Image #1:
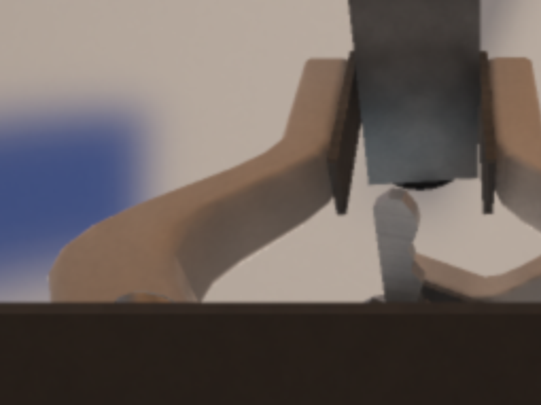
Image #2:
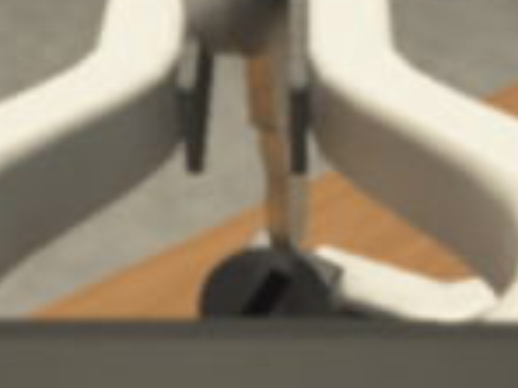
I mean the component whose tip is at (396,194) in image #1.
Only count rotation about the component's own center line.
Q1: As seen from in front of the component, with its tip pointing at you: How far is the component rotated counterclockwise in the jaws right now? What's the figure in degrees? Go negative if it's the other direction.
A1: 13
